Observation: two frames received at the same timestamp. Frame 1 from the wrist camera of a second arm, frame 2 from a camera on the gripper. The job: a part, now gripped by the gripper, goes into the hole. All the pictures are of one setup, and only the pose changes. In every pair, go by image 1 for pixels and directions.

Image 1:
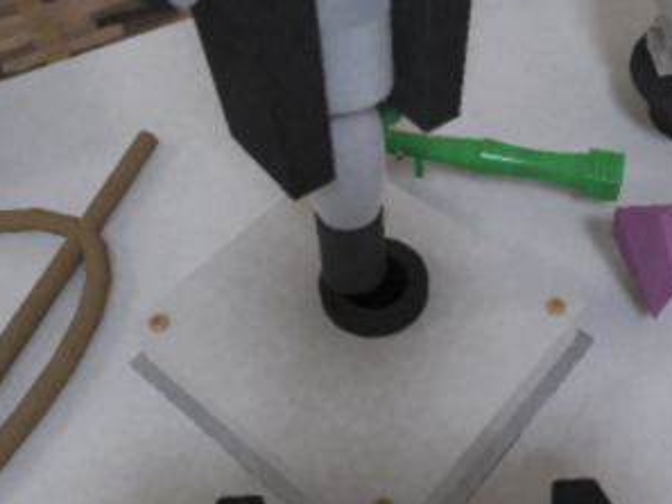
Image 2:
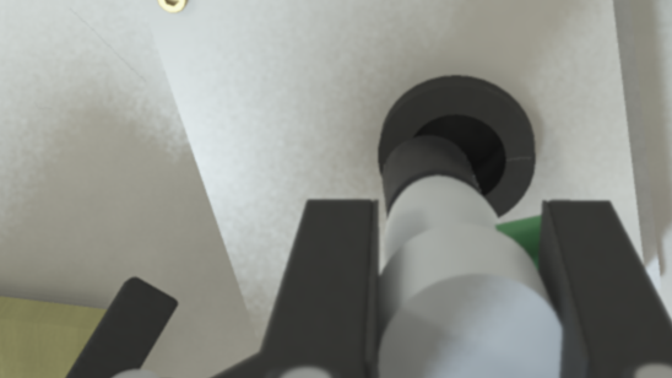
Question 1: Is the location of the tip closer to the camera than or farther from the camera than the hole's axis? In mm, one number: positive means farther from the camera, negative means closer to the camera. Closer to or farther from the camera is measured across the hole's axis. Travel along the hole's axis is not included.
-2.2
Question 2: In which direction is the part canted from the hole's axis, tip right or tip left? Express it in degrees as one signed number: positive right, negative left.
-2
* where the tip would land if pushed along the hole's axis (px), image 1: [357, 289]

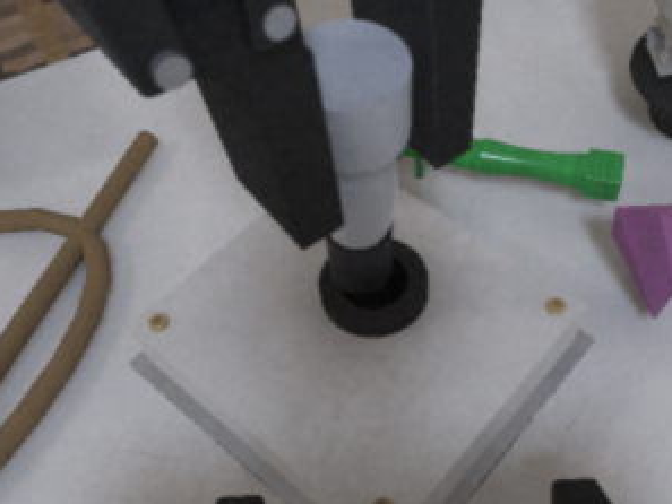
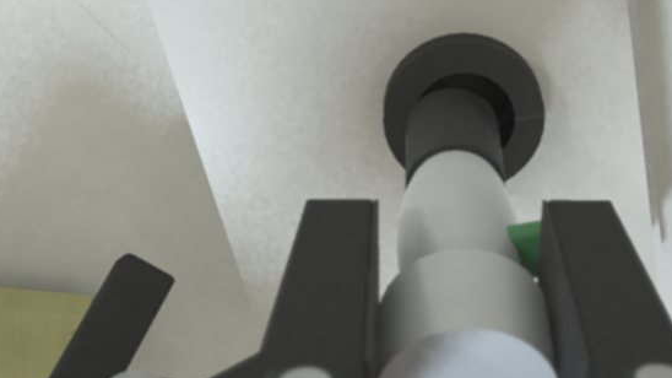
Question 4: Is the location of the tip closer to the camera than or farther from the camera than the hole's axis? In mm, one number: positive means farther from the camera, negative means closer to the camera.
-0.1
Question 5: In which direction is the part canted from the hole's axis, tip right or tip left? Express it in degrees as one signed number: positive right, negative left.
-2
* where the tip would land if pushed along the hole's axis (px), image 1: [363, 281]

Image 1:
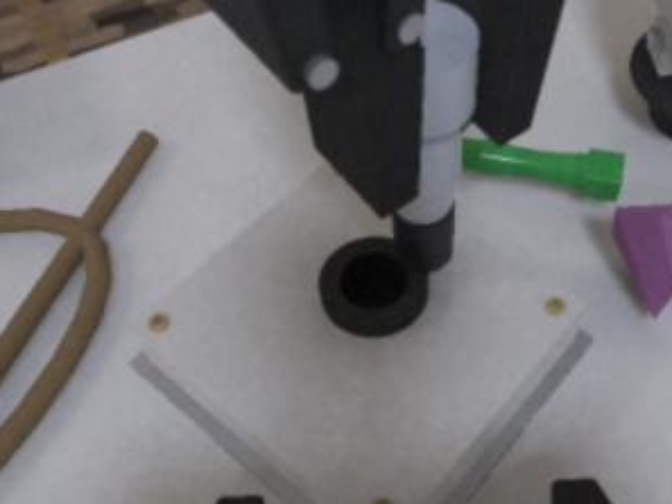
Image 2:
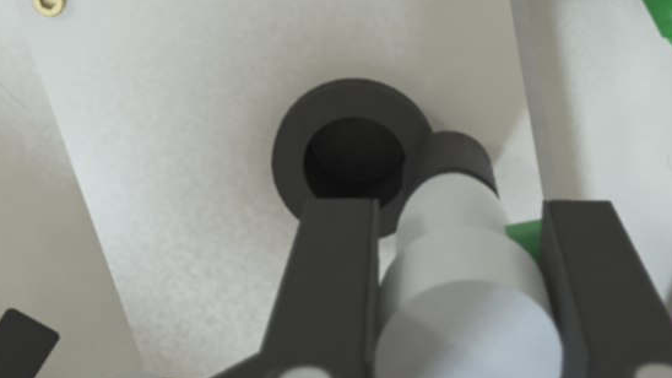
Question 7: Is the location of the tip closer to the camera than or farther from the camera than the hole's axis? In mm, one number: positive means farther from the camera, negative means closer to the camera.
+8.1
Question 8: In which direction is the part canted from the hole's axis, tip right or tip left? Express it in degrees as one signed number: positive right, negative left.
0
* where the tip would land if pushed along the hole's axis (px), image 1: [424, 251]

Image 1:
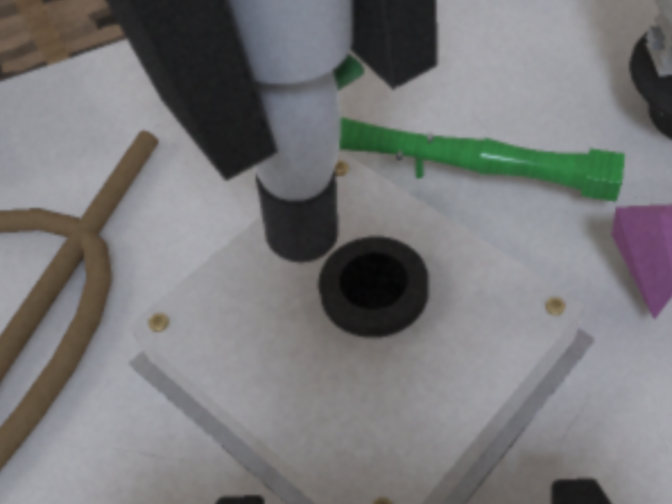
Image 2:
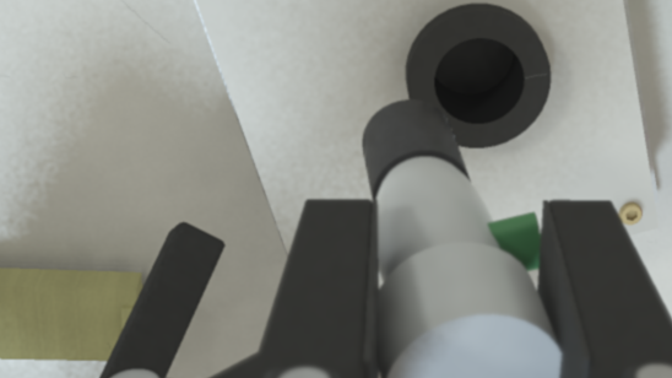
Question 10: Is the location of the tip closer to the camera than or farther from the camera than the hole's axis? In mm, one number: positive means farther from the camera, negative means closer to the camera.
-5.4
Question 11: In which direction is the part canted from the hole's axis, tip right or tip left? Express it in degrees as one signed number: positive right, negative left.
-5
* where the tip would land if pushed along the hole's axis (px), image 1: [319, 308]
